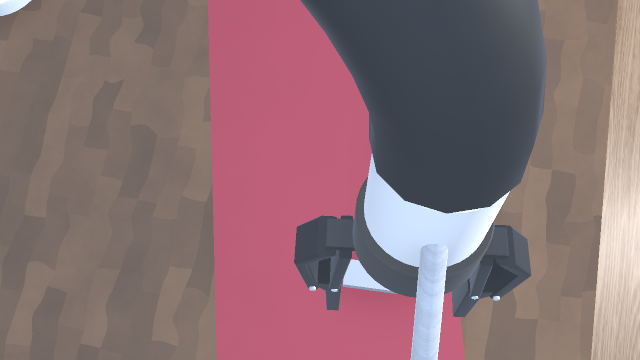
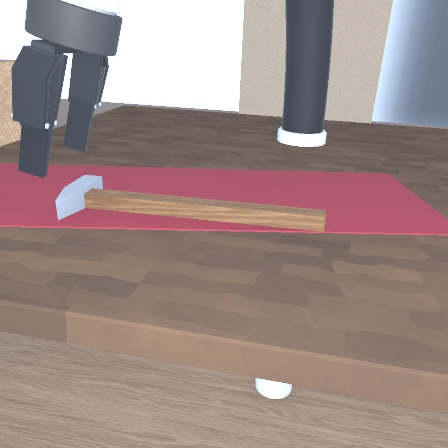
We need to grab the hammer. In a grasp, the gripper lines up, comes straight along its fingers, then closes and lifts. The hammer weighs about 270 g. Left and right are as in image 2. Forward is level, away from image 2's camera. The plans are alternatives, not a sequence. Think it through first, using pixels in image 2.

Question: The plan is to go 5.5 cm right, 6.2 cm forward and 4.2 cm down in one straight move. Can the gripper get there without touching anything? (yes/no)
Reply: Path of the gripper's tip: [55, 159] to [124, 180]
Height above the table: 5.0 cm to 0.8 cm
After 6.7 cm, a finger hits the hammer at [88, 185].
Answer: no

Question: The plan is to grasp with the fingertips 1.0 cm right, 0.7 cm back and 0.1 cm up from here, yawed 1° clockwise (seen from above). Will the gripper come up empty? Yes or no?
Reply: Open fingertips: [41, 172] and [80, 150]
Their height above the table: 5.0 cm
Way in: clear.
Between the pads: nothing. They close 2.7 cm short of it.
Answer: Yes

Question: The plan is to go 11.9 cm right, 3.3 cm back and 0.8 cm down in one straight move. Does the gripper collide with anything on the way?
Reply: Path of the gripper's tip: [55, 159] to [166, 180]
Height above the table: 5.0 cm to 4.2 cm
Nothing is in the way.
Answer: No.
